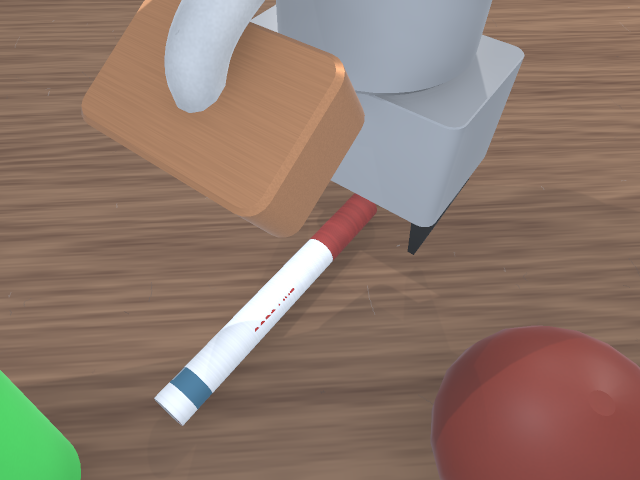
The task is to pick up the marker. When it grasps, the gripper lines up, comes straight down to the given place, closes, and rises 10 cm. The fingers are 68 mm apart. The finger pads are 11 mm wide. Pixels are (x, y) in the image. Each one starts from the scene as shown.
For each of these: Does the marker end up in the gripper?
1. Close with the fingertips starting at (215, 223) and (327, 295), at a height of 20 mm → No
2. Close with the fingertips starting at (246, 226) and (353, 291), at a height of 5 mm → Yes
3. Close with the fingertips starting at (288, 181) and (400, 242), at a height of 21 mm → No
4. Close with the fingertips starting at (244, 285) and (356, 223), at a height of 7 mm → No
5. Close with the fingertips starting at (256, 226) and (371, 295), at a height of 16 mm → No
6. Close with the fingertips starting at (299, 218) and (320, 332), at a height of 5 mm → Yes
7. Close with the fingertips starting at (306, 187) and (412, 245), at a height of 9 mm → Yes
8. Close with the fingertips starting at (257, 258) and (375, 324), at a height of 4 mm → Yes
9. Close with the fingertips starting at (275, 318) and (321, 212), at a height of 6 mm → No
